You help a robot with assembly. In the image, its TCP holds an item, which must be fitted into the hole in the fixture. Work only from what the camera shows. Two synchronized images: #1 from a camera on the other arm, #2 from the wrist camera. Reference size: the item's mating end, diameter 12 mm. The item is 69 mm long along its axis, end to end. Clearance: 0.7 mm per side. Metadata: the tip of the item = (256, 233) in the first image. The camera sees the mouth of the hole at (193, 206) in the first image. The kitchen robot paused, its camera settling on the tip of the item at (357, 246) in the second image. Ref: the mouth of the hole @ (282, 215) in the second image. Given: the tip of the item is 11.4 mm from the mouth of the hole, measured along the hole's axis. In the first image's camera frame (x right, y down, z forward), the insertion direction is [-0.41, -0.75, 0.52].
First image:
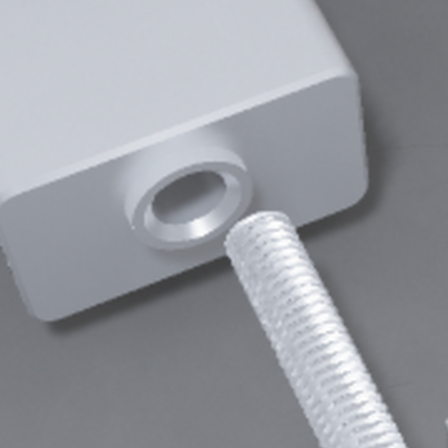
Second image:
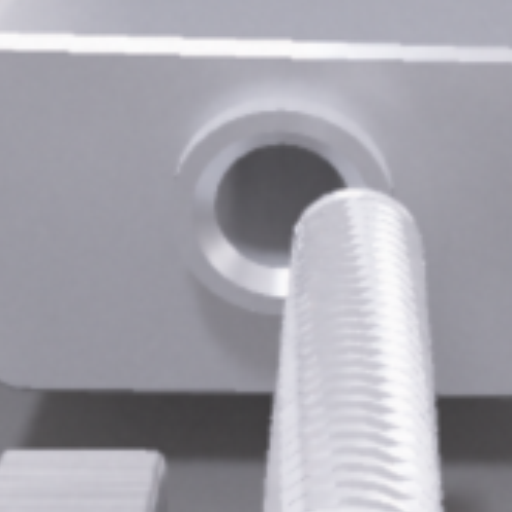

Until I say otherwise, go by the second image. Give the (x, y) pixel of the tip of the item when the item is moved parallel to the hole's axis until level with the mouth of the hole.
(358, 198)
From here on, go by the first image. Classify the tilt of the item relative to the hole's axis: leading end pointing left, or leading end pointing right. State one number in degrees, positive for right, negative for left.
0.0
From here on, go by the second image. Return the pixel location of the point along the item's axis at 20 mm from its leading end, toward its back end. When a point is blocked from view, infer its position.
(355, 350)
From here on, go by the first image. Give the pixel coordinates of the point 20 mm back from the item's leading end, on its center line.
(303, 325)
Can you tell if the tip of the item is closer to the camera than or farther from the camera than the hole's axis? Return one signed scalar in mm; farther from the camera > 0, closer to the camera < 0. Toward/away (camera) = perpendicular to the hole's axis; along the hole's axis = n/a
-0.9
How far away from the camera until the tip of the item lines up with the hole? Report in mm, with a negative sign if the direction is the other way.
0.9
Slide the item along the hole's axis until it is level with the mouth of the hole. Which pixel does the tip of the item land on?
(232, 184)
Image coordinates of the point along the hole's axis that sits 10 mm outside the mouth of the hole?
(214, 250)
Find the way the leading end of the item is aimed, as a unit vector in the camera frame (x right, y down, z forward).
[-0.41, -0.75, 0.52]
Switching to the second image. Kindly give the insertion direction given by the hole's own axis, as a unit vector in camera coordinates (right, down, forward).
[-0.05, -0.45, 0.89]
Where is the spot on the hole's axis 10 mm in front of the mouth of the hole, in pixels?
(277, 258)
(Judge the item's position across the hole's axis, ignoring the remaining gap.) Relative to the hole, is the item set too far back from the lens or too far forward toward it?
Too far forward toward the lens, 2.4 mm.
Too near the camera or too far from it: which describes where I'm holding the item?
Too near the camera.
